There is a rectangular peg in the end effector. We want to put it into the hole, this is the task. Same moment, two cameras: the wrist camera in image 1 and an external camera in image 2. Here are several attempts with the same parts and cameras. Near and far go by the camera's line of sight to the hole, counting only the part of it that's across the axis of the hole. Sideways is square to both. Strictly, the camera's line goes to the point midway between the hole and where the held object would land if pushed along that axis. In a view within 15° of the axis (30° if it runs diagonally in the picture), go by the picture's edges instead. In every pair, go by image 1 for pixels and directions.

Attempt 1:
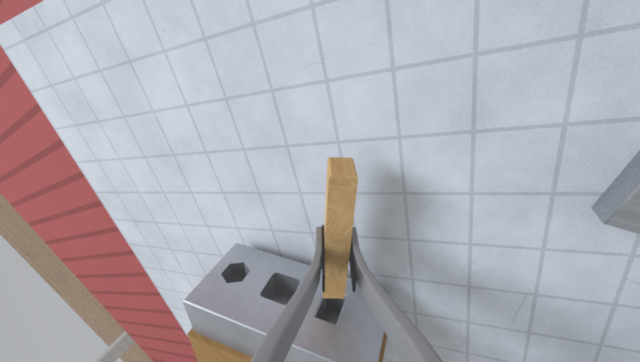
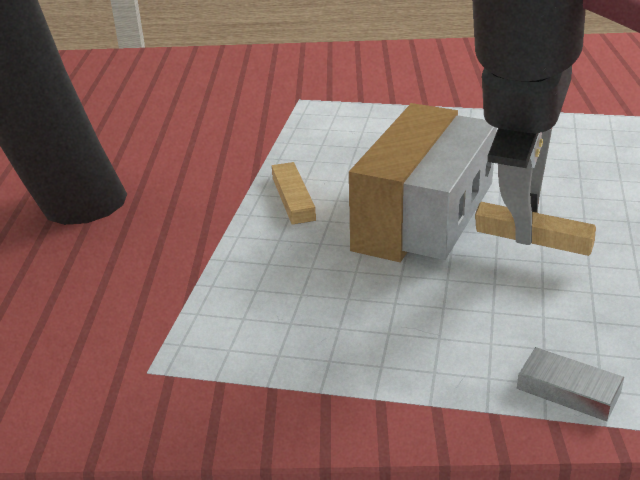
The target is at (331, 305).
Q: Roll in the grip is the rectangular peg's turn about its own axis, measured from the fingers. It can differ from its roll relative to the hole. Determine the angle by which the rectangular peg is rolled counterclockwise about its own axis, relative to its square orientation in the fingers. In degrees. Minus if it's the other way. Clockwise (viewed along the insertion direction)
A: 0
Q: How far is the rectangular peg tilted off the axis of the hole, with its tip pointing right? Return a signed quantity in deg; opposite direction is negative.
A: -1

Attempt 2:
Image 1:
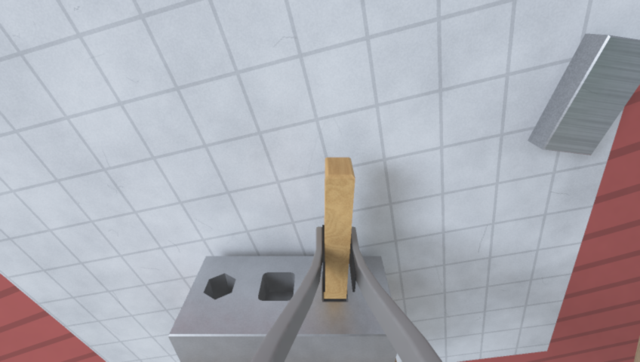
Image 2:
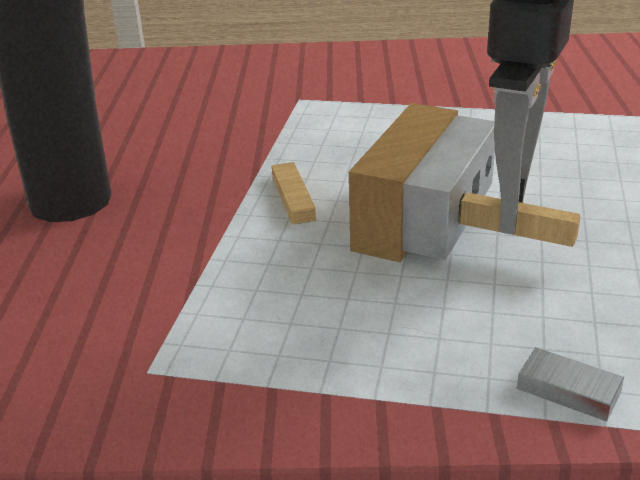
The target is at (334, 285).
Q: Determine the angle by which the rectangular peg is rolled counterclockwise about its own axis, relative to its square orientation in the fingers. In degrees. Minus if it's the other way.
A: 0
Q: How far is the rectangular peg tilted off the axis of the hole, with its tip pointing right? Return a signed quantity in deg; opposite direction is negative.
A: 0

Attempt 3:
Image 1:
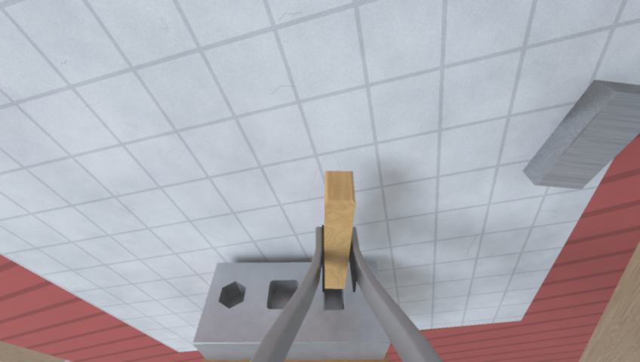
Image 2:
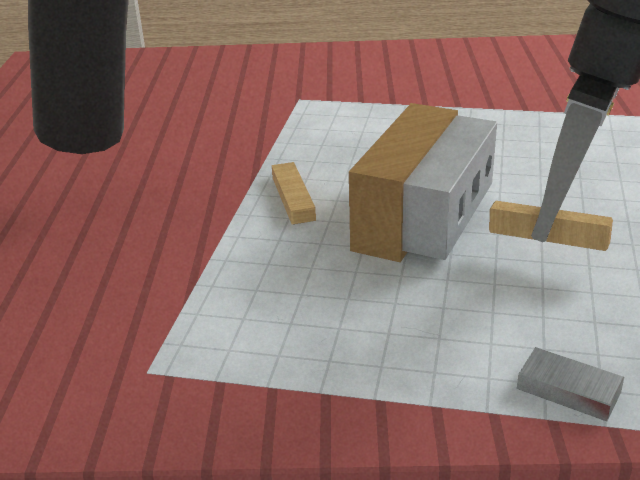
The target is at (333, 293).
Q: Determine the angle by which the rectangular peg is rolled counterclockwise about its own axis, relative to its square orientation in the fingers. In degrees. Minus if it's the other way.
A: -2
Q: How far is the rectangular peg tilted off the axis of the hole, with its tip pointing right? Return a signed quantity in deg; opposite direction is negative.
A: 0

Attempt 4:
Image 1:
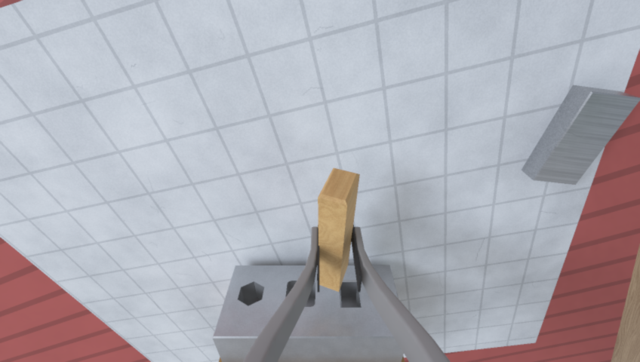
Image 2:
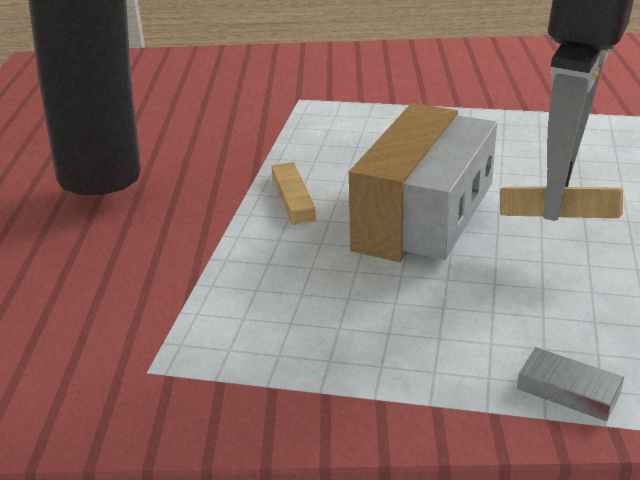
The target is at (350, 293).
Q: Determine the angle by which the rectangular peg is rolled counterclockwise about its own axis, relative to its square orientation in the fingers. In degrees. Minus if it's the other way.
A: -21
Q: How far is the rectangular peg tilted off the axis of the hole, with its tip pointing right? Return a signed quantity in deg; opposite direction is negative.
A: -1

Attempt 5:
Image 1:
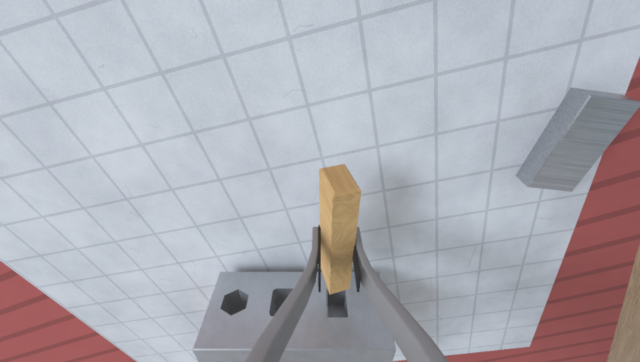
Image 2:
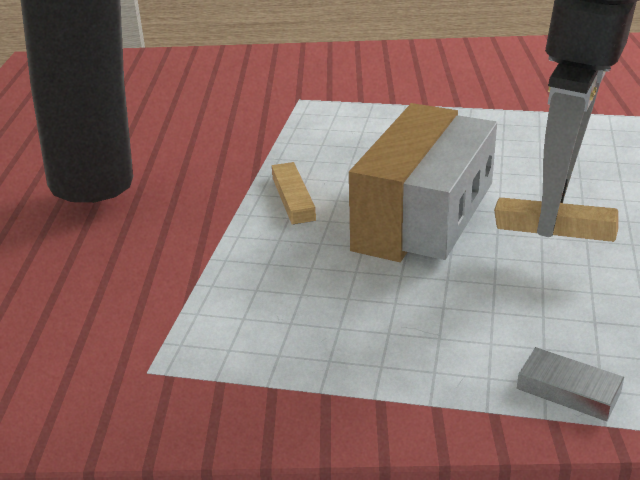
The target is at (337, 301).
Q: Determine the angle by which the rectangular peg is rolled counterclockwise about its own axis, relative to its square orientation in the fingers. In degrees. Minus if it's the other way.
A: 17

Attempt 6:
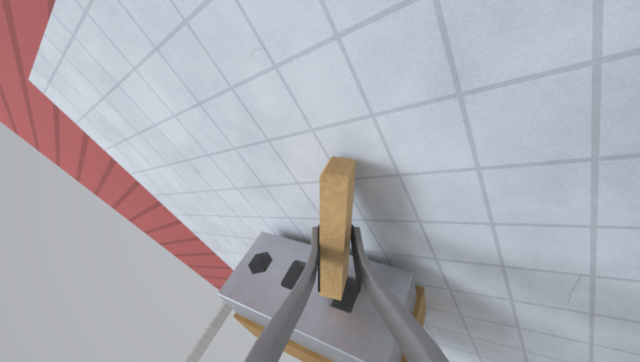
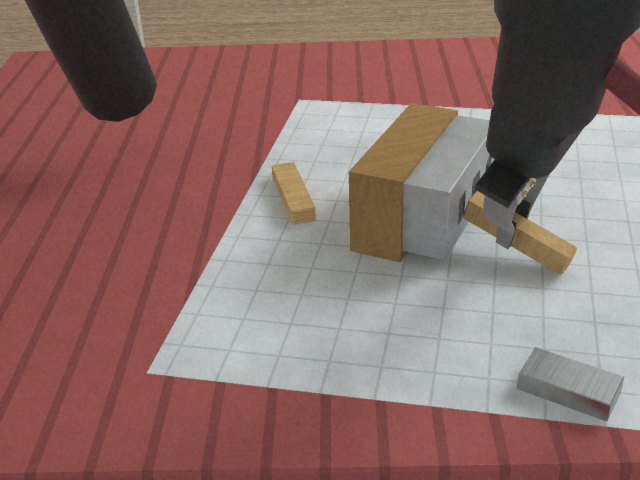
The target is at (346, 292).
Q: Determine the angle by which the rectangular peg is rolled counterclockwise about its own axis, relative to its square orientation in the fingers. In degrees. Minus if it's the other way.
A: -16
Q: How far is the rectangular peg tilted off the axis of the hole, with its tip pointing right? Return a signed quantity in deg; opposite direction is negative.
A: -18
